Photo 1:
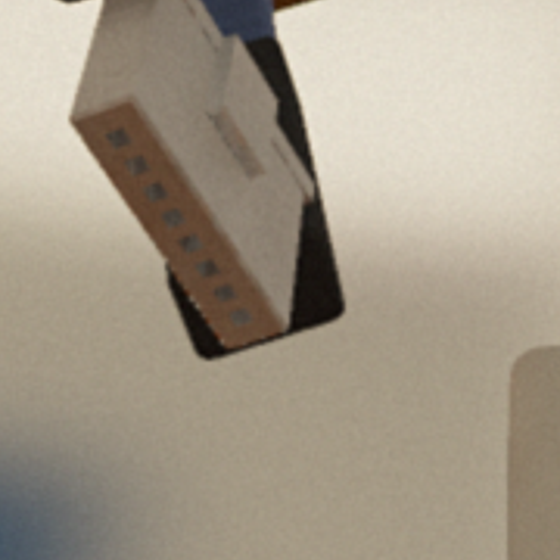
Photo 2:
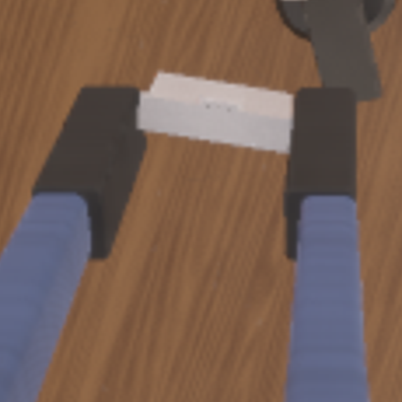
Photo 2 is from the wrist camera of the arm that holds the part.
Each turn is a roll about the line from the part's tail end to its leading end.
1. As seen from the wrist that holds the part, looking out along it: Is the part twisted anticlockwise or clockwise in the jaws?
Clockwise
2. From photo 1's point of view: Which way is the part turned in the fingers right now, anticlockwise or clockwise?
Anticlockwise
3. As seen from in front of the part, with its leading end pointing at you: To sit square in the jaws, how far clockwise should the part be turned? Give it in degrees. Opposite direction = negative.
10
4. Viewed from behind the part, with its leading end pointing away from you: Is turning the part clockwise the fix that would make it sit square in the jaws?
No
